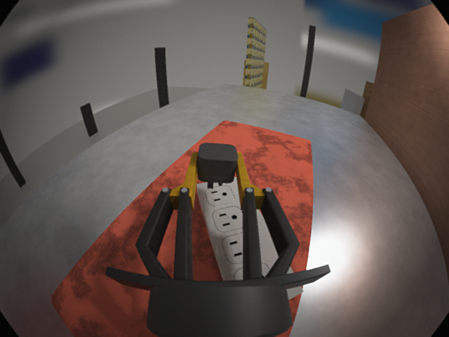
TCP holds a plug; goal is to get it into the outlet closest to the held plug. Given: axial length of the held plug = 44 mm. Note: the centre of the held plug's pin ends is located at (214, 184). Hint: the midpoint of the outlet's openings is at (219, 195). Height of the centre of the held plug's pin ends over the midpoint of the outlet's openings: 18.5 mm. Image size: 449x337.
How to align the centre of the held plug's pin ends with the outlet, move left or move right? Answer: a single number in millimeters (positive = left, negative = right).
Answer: -5.6
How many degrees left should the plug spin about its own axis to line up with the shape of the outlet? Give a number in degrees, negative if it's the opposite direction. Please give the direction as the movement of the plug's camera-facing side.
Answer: -15
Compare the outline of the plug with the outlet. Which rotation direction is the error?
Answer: Clockwise
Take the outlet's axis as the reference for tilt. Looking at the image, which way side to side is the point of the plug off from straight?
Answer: Left
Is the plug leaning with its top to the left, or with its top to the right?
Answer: Top to the right
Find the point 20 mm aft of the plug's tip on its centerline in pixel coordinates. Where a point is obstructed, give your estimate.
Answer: (216, 170)
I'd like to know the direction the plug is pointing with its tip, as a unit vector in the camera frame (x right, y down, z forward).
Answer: [-0.11, 0.80, 0.59]
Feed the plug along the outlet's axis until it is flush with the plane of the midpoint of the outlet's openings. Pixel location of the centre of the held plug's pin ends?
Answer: (215, 195)
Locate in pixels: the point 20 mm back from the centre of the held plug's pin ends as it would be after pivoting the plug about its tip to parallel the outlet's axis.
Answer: (214, 170)
